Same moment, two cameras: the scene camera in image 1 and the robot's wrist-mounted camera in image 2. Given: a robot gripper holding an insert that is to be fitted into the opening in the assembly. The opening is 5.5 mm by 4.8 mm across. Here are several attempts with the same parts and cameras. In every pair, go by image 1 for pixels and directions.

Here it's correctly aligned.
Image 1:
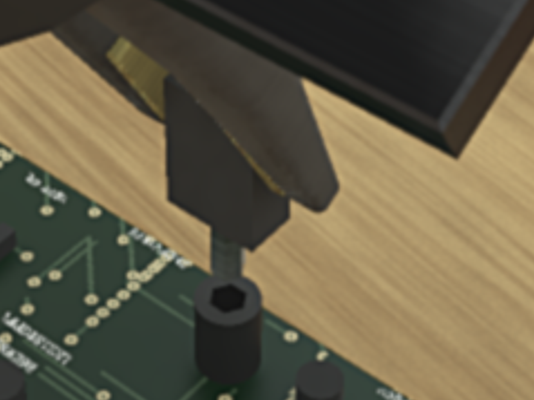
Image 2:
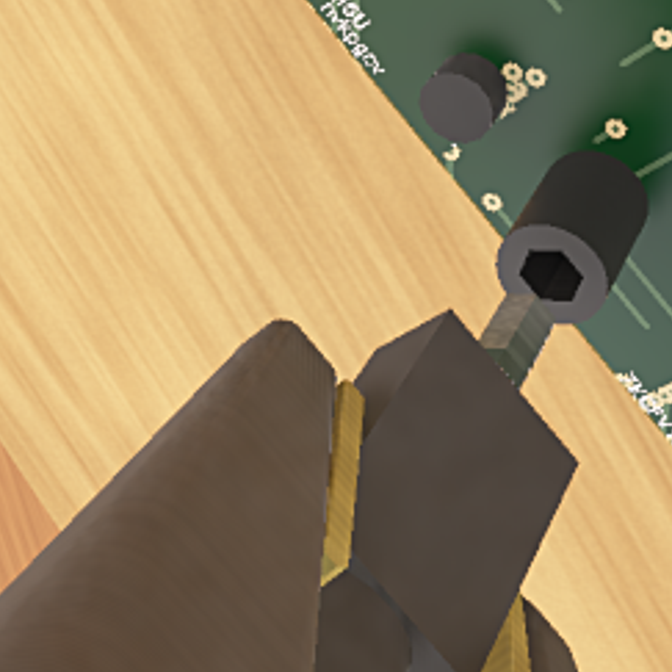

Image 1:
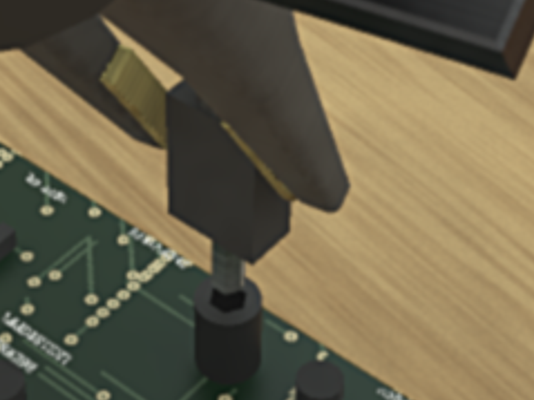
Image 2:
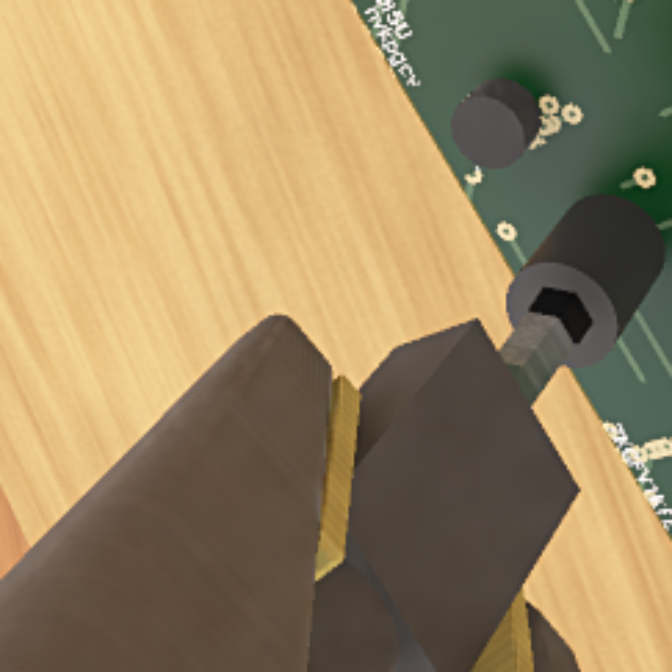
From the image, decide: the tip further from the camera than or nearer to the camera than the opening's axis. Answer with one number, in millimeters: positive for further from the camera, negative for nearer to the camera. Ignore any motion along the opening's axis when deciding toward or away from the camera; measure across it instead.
0.0
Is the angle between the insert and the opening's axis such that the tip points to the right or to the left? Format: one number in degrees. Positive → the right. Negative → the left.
-0.4
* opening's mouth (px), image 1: (228, 298)
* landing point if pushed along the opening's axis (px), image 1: (228, 298)

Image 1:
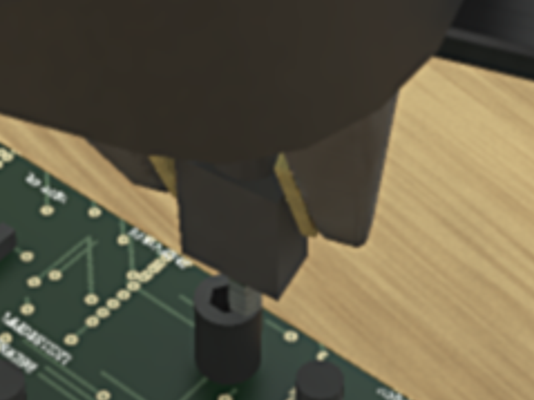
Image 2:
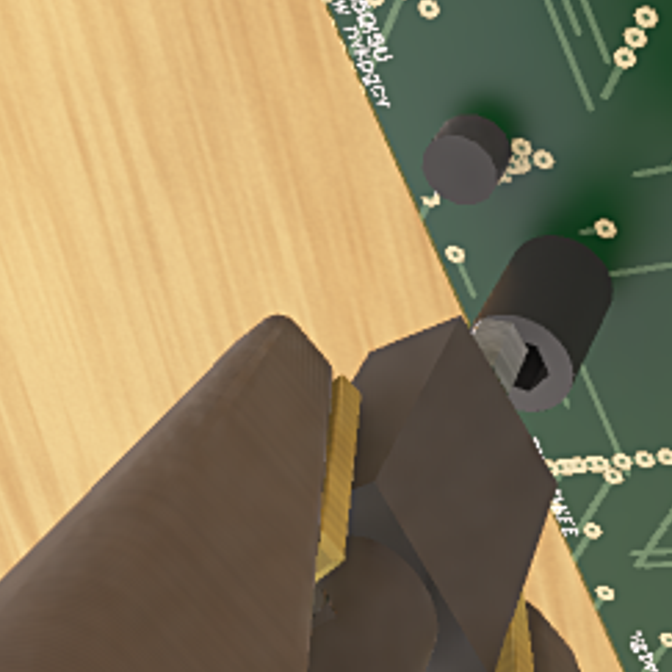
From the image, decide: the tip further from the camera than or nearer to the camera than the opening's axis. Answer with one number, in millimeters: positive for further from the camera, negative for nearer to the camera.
-3.1
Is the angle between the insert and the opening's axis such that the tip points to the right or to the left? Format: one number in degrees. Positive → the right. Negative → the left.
1.4
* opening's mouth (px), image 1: (228, 298)
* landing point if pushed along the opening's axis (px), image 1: (245, 315)

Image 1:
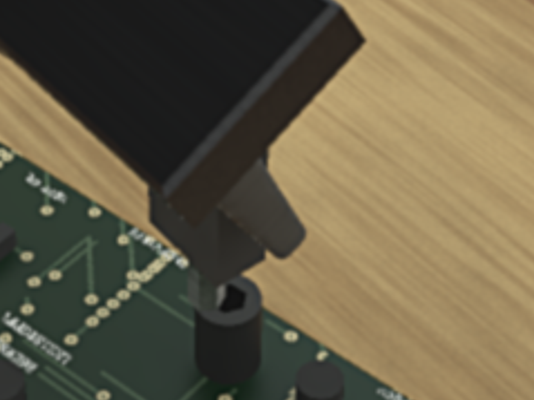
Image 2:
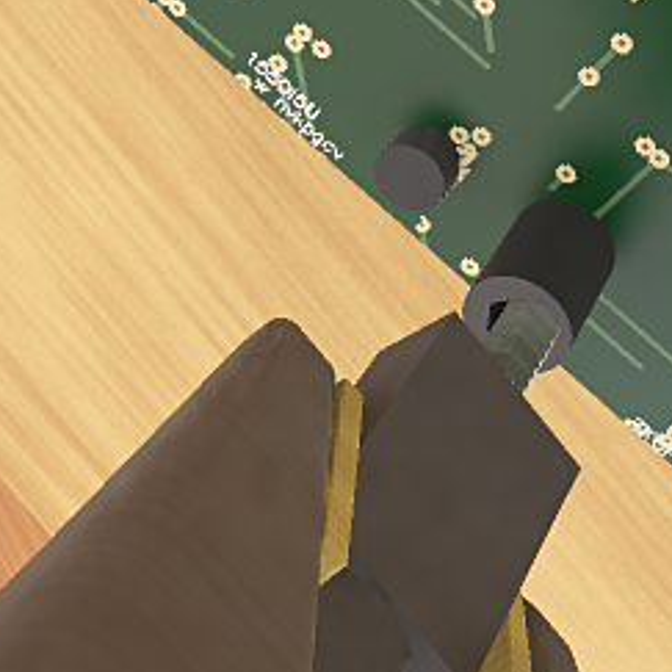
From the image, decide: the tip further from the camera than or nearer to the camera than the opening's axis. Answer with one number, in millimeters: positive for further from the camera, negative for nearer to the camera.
-3.9
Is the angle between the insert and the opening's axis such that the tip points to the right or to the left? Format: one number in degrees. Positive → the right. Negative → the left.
-0.6
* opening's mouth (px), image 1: (228, 298)
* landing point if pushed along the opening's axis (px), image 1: (206, 320)
